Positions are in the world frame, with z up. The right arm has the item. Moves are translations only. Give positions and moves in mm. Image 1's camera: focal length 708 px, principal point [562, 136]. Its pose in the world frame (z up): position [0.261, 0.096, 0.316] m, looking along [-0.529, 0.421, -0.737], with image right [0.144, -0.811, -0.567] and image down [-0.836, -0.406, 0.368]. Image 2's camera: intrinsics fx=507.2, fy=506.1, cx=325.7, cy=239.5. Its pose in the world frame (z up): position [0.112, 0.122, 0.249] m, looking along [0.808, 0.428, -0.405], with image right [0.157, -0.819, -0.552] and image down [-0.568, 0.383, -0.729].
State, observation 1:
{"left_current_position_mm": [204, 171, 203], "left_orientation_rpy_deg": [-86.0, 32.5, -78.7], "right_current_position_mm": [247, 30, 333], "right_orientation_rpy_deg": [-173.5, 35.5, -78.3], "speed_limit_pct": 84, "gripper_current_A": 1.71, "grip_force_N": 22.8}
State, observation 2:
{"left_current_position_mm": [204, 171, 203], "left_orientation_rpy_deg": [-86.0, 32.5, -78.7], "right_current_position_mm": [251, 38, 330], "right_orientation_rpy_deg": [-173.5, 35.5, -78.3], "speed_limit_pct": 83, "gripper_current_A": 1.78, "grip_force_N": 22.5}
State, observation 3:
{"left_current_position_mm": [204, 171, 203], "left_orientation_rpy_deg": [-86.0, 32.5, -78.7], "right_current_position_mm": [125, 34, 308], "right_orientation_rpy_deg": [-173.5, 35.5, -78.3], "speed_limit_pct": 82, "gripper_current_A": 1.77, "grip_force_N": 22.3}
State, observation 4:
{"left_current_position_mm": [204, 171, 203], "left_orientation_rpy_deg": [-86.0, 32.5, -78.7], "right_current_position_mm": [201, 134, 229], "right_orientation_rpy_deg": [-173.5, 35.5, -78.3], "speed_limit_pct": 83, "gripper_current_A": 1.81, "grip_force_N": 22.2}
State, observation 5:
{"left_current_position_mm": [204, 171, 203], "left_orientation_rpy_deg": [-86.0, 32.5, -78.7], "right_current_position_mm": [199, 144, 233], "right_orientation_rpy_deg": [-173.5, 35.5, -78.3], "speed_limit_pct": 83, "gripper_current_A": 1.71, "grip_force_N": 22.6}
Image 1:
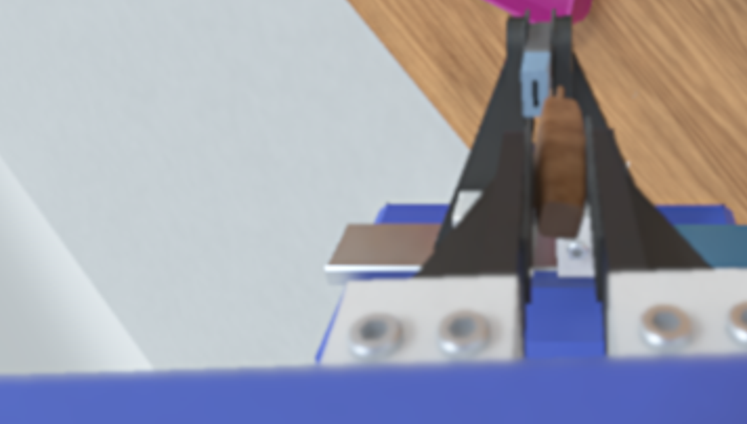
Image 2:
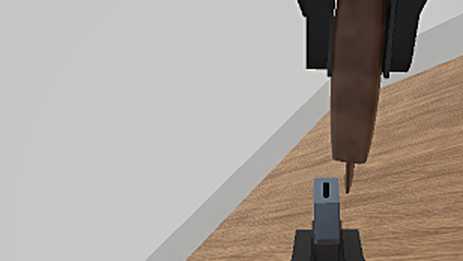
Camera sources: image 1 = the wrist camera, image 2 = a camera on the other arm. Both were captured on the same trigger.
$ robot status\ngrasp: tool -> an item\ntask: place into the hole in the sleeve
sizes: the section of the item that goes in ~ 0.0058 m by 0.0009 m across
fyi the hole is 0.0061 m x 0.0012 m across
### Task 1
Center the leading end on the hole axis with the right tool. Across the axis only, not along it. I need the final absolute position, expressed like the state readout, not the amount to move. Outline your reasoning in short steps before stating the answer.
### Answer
Now at [199, 144, 233]
Move by [-1, 4, 2]
x: 199 - 1 = 198
y: 144 + 4 = 148
z: 233 + 2 = 235
=> [198, 148, 235]

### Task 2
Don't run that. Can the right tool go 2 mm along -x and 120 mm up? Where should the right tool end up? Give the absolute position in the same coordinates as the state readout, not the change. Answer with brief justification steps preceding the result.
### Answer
Now at [199, 144, 233]
Move by [-2, 0, 120]
x: 199 - 2 = 197
y: 144 + 0 = 144
z: 233 + 120 = 353
=> [197, 144, 353]
